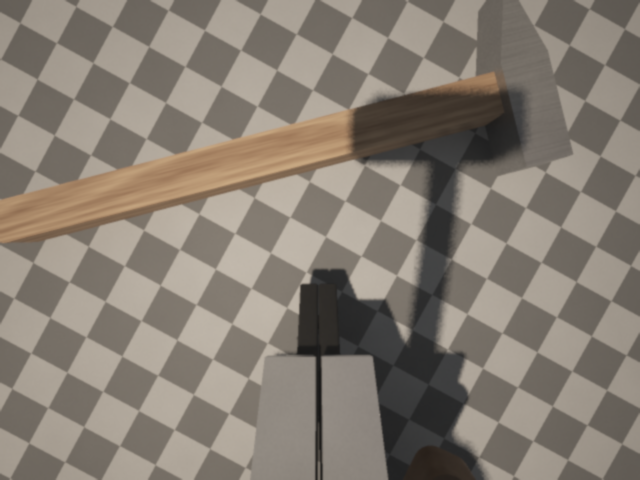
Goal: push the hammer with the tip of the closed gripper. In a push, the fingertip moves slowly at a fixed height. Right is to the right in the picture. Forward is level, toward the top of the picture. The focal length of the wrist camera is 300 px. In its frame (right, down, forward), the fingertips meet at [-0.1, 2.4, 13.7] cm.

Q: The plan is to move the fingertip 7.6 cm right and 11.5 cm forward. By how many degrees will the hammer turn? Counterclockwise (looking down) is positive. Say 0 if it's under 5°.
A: -47

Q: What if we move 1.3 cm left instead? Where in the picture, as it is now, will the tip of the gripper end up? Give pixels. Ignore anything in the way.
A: [289, 292]
